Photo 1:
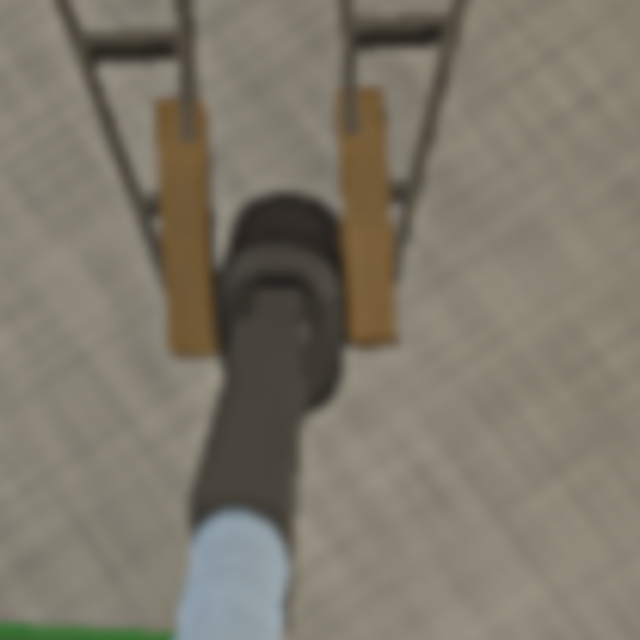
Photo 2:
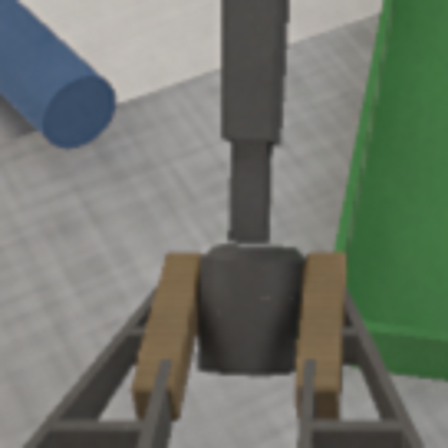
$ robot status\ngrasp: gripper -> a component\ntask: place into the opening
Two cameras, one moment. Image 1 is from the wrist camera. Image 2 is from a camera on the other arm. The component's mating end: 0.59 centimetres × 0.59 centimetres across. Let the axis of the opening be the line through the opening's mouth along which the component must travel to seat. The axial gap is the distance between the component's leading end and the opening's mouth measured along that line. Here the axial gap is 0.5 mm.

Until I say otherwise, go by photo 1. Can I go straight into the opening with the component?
Yes. It's lined up and straight, so push it straight in.
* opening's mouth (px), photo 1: x=282, y=309
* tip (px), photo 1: x=280, y=310
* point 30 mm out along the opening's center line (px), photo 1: x=264, y=419
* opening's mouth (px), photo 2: x=248, y=246
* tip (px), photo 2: x=249, y=243
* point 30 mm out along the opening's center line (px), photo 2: x=254, y=63
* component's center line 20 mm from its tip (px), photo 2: x=252, y=121
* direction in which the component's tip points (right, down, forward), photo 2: [-0.04, 1.00, 0.06]
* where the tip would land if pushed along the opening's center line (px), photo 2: x=248, y=246
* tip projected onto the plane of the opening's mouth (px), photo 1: x=281, y=309
